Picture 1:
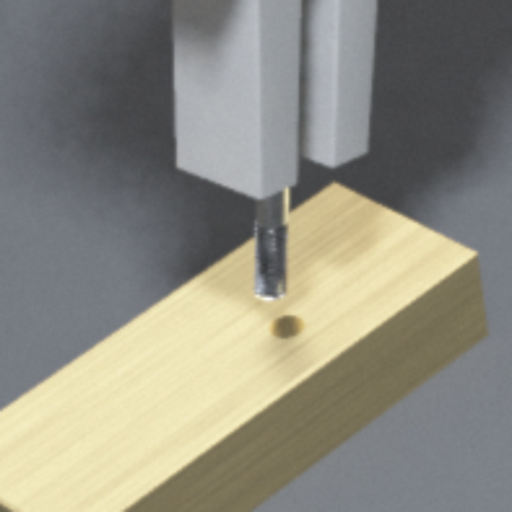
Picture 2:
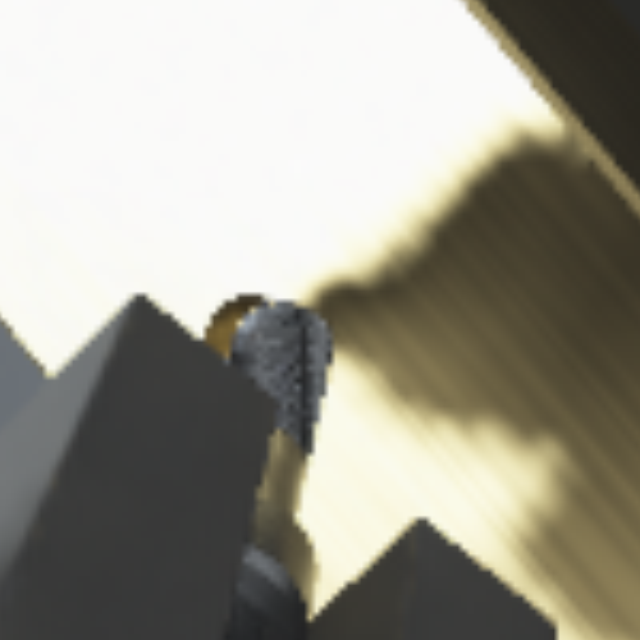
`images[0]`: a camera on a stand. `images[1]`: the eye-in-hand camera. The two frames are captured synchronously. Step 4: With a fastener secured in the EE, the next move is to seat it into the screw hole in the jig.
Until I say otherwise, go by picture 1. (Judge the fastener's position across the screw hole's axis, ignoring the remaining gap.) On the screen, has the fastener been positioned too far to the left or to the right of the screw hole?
It has been positioned too far to the left.
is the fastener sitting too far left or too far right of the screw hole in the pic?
too far left
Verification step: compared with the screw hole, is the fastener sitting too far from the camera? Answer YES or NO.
YES
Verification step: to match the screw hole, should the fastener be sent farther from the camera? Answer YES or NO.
NO
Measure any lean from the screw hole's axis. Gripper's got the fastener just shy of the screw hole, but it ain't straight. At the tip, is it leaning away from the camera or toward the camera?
Toward
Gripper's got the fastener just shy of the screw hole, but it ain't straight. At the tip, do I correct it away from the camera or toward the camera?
Away
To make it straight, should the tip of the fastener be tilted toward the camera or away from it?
The tip should be tilted 11° away from the camera.
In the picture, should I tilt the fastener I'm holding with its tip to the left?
No
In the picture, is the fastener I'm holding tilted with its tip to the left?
Yes
